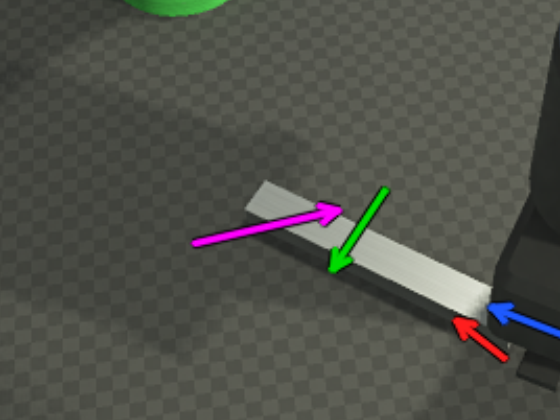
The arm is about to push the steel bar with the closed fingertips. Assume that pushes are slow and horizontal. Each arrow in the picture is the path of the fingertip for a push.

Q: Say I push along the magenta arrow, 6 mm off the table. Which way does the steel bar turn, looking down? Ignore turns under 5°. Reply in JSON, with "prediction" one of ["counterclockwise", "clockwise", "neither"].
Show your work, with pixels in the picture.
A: The push goes from (194, 243) to (337, 210).
In the picture, it goes mostly right.
The center of mass is at (383, 262).
The push's line passes above the center of mass.
Pushing right, above the center of mass, turns it clockwise.
Answer: {"prediction": "clockwise"}
